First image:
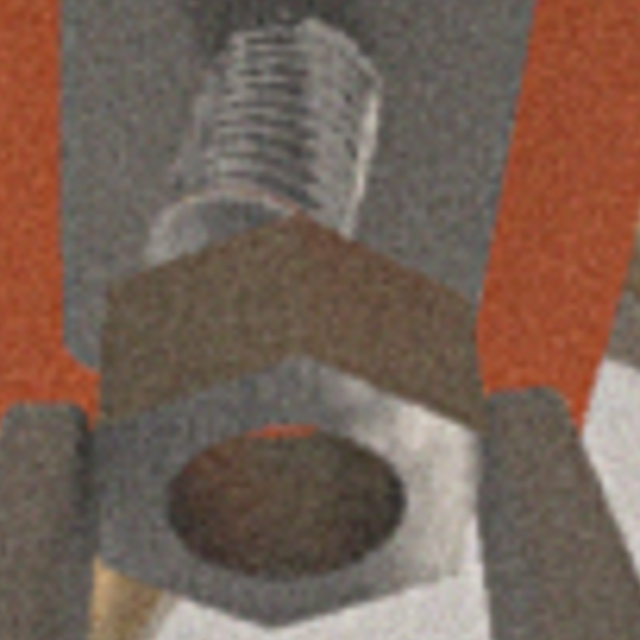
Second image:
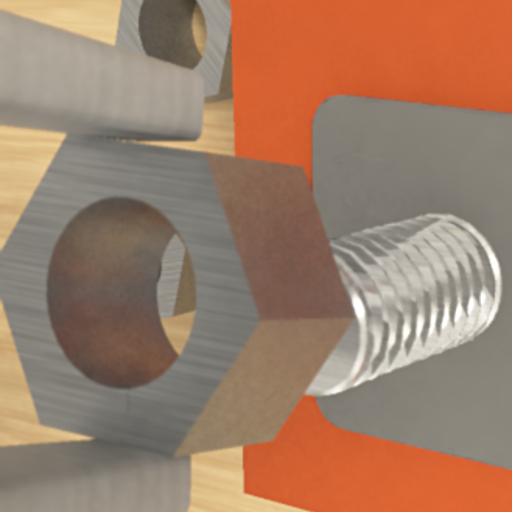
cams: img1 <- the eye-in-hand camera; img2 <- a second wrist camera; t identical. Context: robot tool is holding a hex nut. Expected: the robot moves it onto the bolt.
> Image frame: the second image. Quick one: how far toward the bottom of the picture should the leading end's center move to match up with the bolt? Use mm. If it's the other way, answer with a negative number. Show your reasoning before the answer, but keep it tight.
Leading end at [225, 293], bolt at [302, 324]
Gap along the axis ≈ 12.5 mm
Pushed straight on, it lands at [294, 275]
Its miss has a component of 49.7 px toward the top of the picture
Scale that way ≈ 7.92 px/mm
Offset = 49.7 / 7.92 = 6.3 mm
So: 6.3

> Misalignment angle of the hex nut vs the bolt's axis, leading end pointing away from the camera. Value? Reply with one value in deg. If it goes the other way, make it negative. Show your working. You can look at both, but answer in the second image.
If it were straight, the hex nut would be seen about 45° from end-on
It's seen about 39° from end-on
Its back end leans 45 - 39 = 6° nearer to the camera, so its leading end points further from the camera
So: 6

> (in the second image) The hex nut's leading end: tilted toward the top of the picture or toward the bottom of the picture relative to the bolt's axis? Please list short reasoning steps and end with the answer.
Leading end at [225, 293]
10 mm back along its center line: [165, 293]
If it were straight, that would be at [162, 310]
The difference has a component of 15.0 px toward the top of the picture
At about 9.07 px/mm, that's 15.0 / 9.07 = 1.7 mm
Its back end leans asin(1.7 / 10) = 10° that way, so its leading end points toward the bottom of the picture
So: Down
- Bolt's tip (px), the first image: [240, 273]
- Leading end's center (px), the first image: [282, 361]
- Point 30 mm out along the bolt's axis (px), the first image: [172, 497]
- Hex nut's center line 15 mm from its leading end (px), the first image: [285, 489]
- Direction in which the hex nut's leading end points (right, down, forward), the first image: [0.00, -0.60, 0.80]
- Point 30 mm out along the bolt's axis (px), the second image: [120, 382]
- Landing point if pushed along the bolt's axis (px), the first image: [304, 274]
